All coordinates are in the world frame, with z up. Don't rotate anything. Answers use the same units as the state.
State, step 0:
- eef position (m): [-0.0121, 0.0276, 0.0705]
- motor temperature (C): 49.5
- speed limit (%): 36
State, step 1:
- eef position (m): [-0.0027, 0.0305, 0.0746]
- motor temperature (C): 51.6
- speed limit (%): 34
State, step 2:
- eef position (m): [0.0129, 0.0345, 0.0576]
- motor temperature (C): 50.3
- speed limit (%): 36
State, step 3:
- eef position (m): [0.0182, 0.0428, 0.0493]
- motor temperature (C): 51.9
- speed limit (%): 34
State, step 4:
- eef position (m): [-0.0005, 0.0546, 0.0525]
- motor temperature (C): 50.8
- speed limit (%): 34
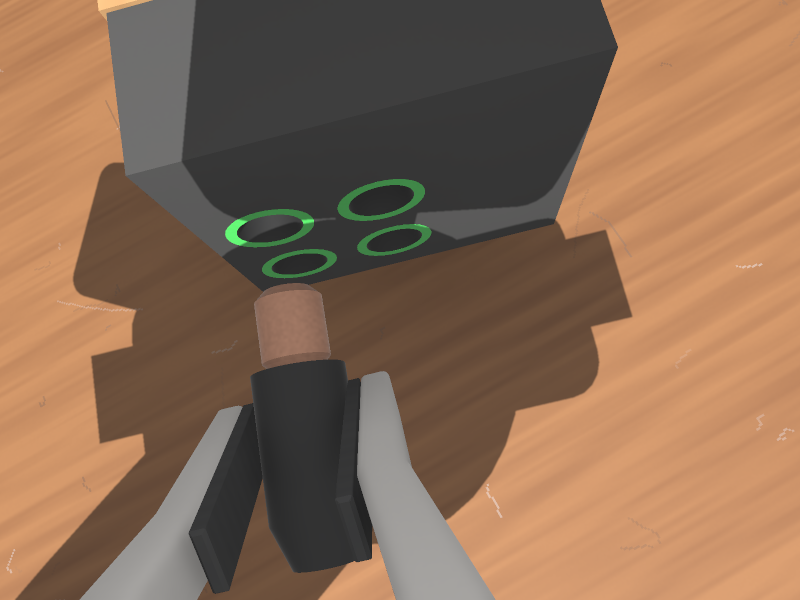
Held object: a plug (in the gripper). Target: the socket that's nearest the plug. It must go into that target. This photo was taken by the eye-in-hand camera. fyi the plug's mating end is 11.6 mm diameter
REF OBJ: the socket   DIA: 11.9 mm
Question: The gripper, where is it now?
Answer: [-0.0005, 0.0546, 0.0525]
